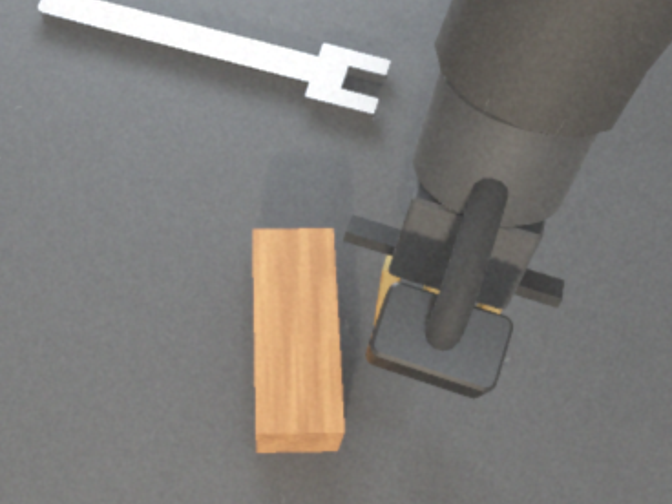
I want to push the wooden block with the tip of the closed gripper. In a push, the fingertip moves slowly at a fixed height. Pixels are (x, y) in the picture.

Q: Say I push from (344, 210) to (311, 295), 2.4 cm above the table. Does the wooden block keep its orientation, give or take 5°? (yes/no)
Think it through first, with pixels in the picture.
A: In the picture, it goes mostly down.
The center of mass is at (295, 340).
The push's line passes through the center of mass.
Pushing down, through the center of mass, slides it with almost no turn.
Answer: yes
